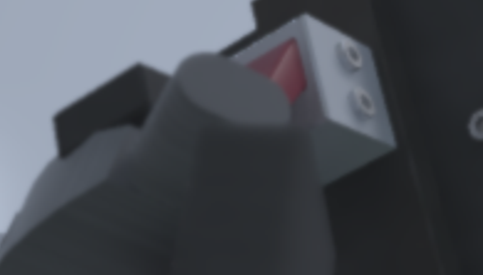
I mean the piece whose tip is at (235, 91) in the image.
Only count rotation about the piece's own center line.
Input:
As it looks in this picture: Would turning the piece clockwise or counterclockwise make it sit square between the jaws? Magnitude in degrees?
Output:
Counterclockwise, 29°
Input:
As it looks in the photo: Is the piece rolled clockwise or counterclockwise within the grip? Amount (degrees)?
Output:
Clockwise, 29°
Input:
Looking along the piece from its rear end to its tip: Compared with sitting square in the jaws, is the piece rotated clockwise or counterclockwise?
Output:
Counterclockwise
